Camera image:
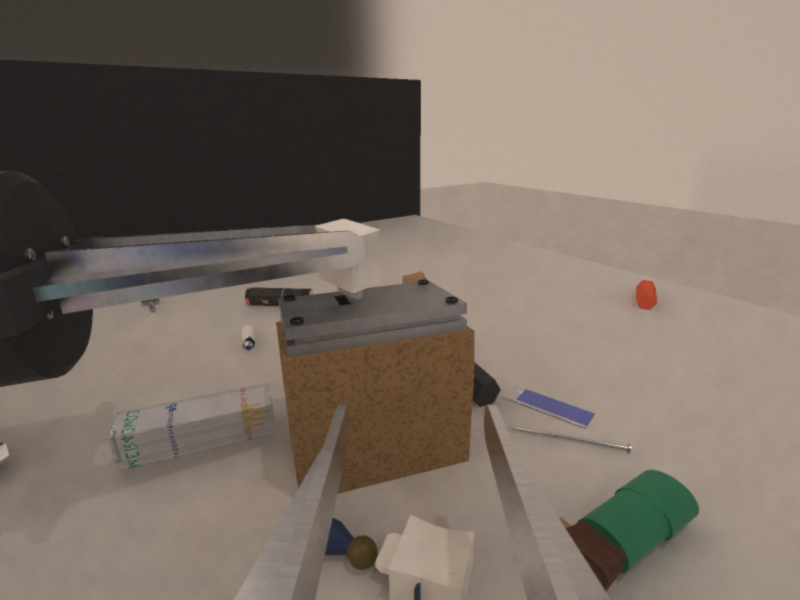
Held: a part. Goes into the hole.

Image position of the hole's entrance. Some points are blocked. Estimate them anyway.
[342, 300]

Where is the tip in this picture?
[349, 294]

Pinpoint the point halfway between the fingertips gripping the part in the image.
[356, 242]

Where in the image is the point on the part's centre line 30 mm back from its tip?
[347, 238]

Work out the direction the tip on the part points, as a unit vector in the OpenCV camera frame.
[-0.01, 0.90, 0.44]

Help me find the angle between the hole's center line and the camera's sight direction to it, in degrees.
74°

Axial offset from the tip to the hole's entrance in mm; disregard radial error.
2.3 mm

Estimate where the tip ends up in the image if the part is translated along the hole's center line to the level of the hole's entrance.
[350, 299]

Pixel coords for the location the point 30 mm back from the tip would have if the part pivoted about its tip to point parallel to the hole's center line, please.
[345, 236]

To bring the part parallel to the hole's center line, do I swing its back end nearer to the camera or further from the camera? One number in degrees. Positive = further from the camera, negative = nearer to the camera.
10

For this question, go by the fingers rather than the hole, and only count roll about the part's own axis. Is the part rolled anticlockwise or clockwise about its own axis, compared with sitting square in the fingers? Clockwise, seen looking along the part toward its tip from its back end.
anticlockwise

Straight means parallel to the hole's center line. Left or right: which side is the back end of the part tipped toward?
Right

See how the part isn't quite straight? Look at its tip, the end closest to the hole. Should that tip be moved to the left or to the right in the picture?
Right

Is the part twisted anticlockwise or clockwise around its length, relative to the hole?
anticlockwise

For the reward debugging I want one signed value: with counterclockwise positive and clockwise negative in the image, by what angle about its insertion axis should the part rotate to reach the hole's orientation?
-29°

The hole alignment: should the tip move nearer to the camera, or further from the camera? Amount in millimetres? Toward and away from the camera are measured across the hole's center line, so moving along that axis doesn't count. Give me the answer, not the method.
nearer, 0.6 mm

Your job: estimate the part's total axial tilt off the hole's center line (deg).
10°
